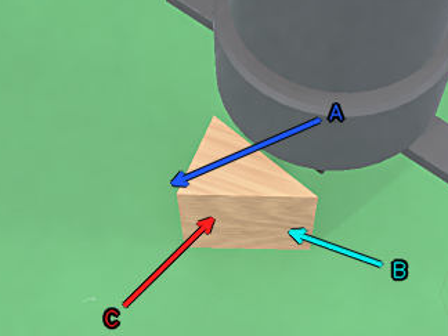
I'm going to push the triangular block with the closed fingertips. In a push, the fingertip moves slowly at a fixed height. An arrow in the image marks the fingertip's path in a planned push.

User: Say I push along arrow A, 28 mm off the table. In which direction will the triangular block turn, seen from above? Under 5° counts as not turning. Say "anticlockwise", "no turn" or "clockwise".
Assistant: anticlockwise
